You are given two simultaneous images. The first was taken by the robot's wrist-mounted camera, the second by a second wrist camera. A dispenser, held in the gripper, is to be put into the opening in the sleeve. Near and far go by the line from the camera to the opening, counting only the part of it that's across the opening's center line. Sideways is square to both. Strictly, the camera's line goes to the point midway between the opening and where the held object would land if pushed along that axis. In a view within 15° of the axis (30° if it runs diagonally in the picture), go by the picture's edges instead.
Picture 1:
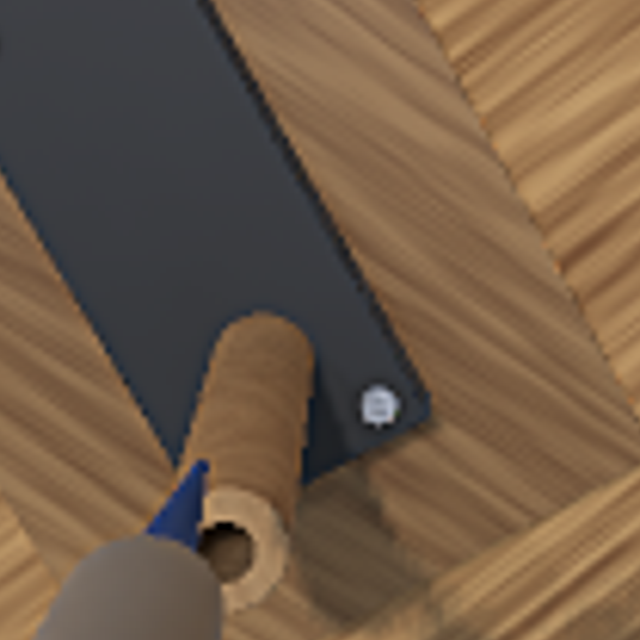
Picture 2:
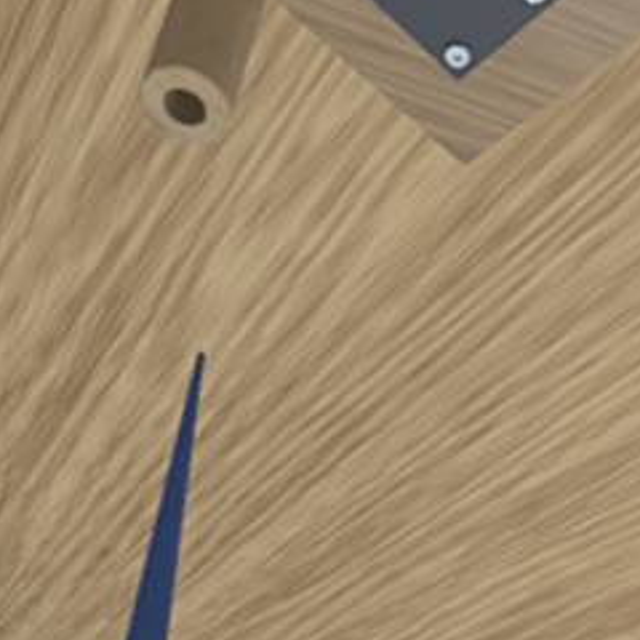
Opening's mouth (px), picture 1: [223, 552]
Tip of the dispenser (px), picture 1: [201, 465]
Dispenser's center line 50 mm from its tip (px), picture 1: [147, 599]
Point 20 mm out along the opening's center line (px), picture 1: [209, 618]
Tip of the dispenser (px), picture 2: [201, 353]
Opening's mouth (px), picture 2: [184, 107]
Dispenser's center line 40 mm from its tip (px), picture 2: [154, 596]
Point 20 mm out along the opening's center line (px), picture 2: [154, 201]
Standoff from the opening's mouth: 32 mm
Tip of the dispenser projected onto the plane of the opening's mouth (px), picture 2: [241, 203]
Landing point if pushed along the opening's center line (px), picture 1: [224, 378]

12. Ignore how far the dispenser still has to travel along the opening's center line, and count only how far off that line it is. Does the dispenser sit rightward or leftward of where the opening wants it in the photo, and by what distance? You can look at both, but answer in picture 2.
Rightward, 12 mm

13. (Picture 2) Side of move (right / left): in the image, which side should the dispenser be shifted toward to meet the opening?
Left

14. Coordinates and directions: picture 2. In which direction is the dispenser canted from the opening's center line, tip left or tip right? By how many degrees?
Left, 4°

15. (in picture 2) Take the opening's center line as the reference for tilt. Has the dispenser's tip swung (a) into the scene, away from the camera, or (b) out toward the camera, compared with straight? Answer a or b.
b

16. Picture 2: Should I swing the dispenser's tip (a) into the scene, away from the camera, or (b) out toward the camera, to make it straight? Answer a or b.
a

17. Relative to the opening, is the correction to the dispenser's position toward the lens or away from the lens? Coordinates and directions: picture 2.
Toward the lens

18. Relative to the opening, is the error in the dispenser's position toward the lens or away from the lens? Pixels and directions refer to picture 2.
Away from the lens
